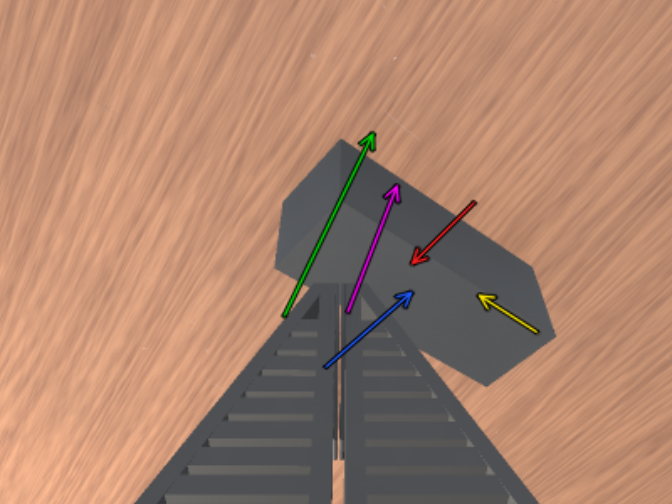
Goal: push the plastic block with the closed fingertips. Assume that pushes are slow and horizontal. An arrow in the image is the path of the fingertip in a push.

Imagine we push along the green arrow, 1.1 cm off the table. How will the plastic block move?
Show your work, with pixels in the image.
The push goes from (284, 315) to (372, 134).
In the image, it goes mostly up.
The center of mass is at (416, 267). Projected to the push's height, it's at (415, 255).
The push's line passes left of the center of mass.
Pushing up, left of the center of mass, turns it clockwise.
Answer: It slides, and turns clockwise by about 50° (seen from above).
